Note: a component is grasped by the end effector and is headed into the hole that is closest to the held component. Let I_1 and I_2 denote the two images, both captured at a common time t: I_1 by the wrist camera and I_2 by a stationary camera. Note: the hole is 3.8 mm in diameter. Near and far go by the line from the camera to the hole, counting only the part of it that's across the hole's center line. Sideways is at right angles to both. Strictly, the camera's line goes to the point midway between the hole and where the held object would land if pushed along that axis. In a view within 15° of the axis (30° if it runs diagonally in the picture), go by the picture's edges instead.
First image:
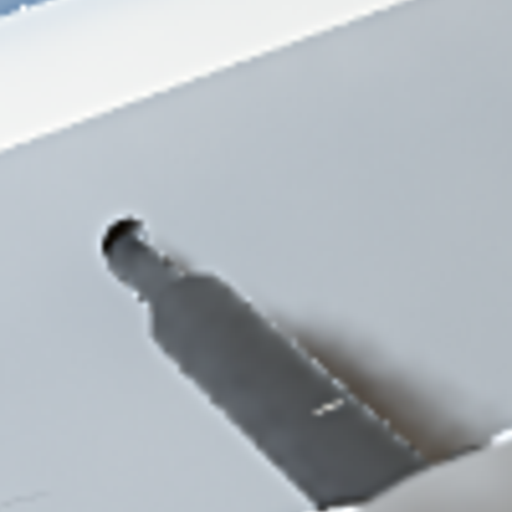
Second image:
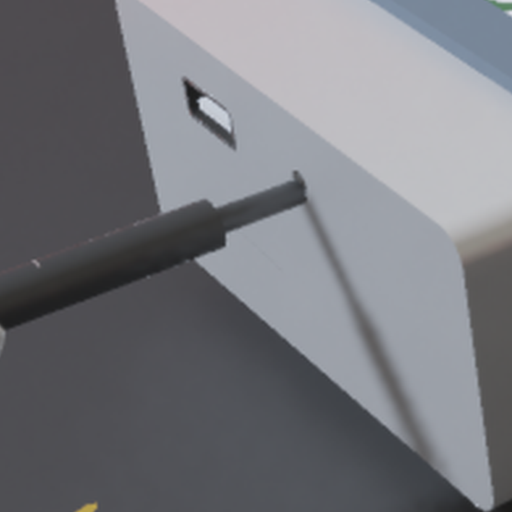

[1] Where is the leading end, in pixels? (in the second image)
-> (300, 191)
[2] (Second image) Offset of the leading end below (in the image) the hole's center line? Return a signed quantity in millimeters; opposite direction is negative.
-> 1
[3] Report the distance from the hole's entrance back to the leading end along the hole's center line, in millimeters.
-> 0 mm
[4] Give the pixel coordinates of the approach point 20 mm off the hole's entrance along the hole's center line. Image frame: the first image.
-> (237, 349)
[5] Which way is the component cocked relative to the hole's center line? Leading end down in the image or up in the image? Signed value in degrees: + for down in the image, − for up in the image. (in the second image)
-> 0.8
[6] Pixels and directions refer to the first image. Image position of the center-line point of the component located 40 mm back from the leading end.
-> (377, 490)
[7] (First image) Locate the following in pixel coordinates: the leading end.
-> (128, 254)
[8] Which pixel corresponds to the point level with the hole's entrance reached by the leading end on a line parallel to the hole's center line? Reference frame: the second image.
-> (301, 190)
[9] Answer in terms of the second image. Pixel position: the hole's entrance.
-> (300, 184)
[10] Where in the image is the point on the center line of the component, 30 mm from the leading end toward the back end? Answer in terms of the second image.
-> (79, 273)
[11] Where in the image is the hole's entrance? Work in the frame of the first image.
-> (125, 242)
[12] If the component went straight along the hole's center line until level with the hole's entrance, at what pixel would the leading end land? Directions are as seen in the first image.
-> (127, 254)
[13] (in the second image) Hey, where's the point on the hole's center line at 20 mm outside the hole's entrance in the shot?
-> (155, 239)
